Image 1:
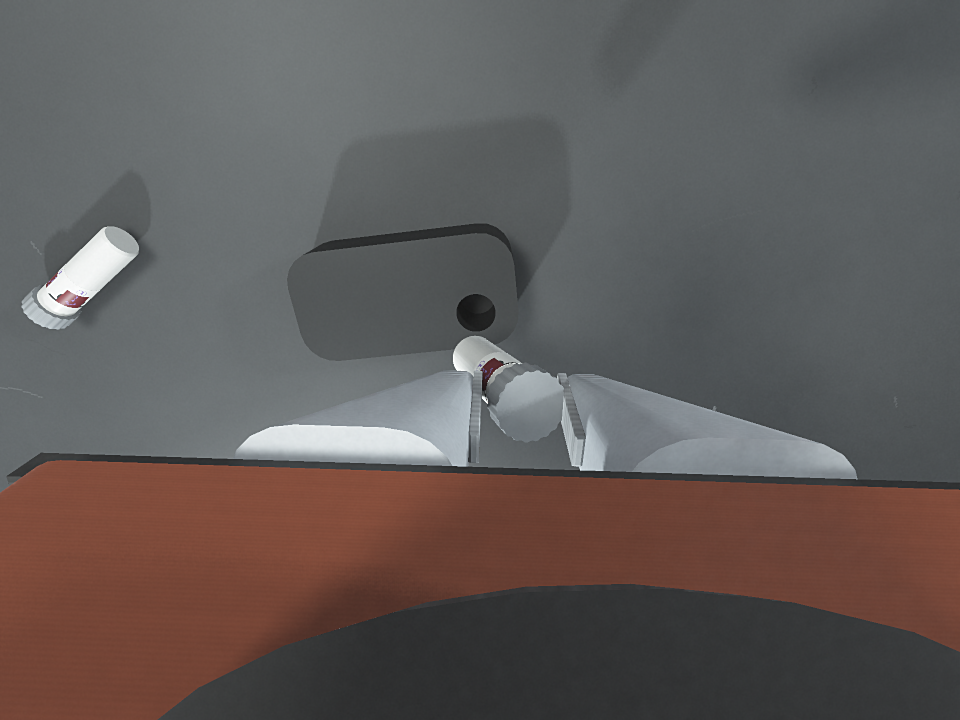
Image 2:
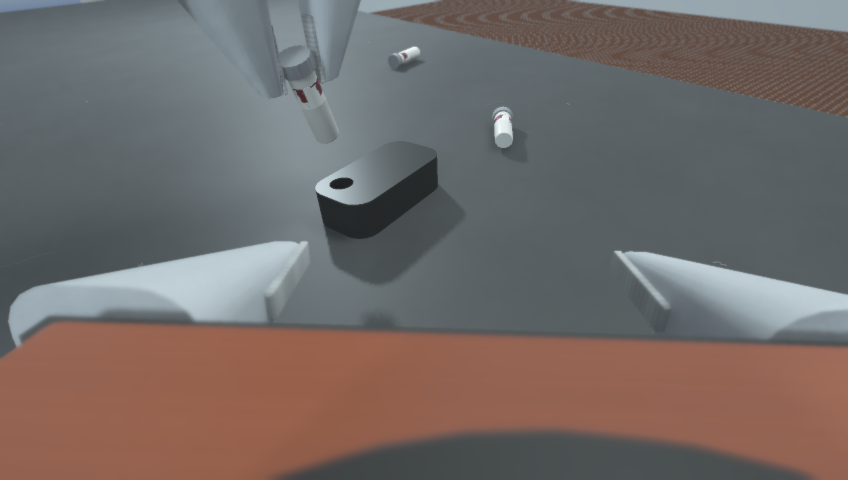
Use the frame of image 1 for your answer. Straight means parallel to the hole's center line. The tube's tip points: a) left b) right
a

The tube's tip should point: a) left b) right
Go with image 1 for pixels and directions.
b

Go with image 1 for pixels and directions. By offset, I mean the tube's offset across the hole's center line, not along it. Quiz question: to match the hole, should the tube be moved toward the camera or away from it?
Toward it

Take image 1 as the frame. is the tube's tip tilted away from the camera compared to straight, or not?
yes
